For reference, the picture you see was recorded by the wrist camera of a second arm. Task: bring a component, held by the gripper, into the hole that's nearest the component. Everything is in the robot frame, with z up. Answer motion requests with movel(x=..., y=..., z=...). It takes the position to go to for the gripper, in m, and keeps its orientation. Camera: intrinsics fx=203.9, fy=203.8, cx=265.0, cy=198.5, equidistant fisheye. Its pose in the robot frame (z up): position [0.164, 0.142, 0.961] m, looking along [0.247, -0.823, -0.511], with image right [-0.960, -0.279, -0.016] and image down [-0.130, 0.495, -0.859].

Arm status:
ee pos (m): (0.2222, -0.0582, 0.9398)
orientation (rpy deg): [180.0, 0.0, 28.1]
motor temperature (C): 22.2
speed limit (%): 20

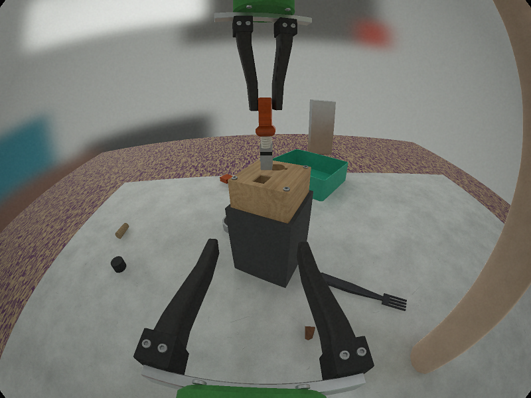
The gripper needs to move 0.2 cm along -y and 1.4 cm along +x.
movel(x=0.2362, y=-0.0602, z=0.9398)
